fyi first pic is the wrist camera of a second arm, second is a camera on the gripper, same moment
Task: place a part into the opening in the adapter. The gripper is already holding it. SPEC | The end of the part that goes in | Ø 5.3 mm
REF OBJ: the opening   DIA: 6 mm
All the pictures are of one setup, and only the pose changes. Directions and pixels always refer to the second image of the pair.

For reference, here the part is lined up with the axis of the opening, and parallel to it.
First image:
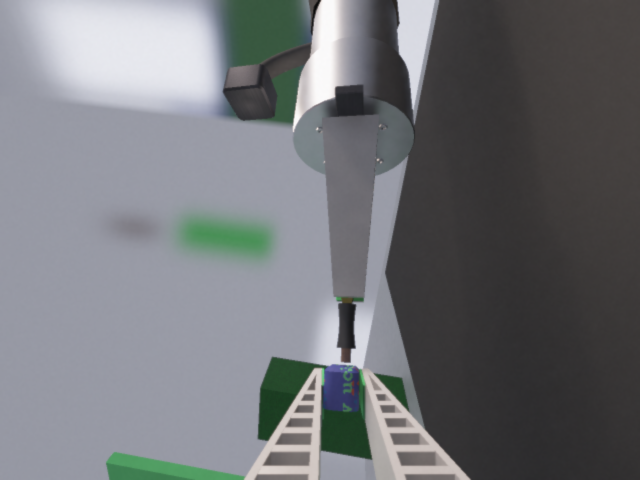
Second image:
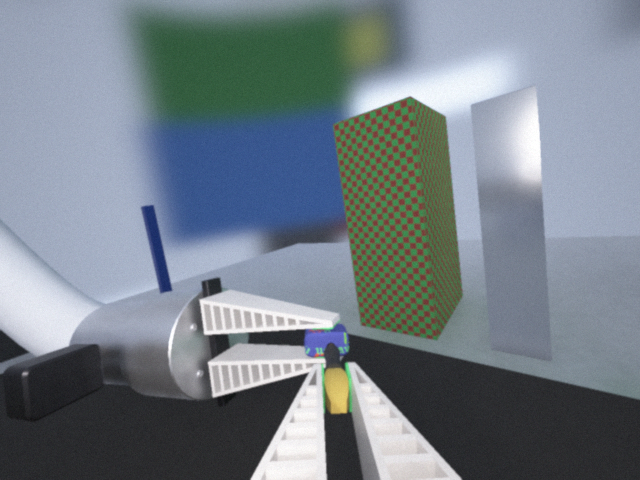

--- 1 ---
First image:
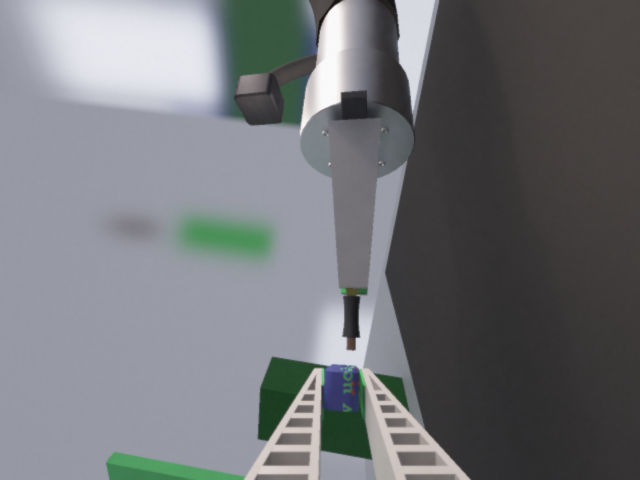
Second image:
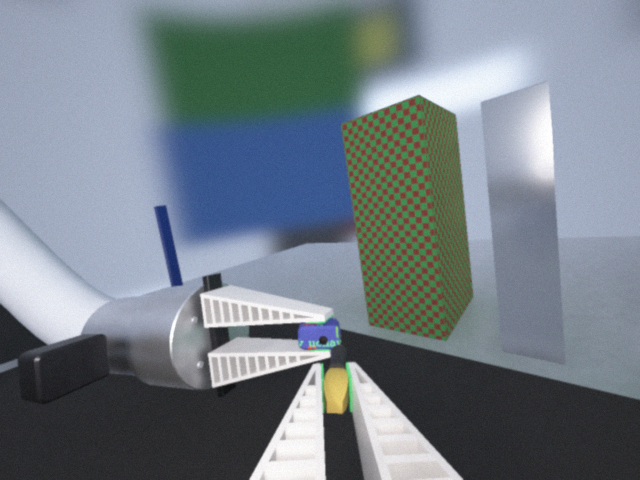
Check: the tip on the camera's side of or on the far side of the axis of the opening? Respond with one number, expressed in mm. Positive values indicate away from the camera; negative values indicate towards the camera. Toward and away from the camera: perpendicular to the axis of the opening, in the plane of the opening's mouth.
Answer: 2.4
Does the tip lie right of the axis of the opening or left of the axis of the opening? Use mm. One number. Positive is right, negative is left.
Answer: 10.0
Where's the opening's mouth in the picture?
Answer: [323, 340]
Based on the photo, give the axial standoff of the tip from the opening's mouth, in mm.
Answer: 7.2 mm
